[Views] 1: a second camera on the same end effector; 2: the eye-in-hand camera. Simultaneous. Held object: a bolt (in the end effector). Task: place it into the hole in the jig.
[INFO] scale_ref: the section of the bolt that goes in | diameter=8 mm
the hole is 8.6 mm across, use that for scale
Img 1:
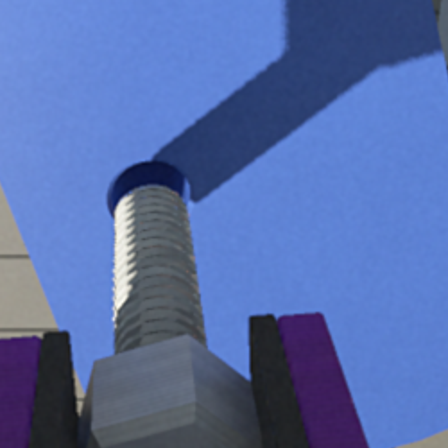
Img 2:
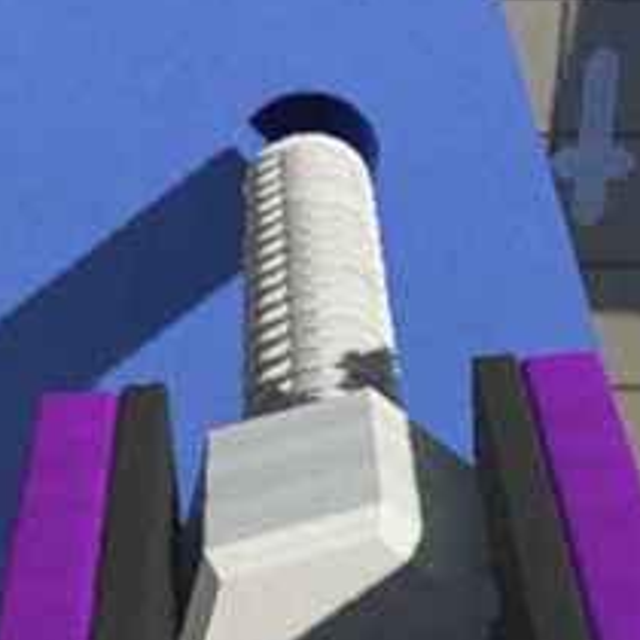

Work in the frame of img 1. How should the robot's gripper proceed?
It's lined up and straight, so guide it straight in.
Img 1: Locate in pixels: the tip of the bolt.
x=151, y=216
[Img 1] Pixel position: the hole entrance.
x=150, y=198
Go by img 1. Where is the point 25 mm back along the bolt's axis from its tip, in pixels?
x=165, y=424
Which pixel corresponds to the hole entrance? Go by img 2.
x=304, y=156
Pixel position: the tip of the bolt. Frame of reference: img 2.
x=306, y=187
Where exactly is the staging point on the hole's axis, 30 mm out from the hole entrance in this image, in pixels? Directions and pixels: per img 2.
x=332, y=578
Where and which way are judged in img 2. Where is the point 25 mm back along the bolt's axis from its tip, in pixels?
x=331, y=541
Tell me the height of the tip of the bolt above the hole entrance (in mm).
3.2 mm
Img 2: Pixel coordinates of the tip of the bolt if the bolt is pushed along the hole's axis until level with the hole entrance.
x=304, y=156
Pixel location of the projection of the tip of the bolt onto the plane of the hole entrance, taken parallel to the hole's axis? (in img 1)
x=150, y=198
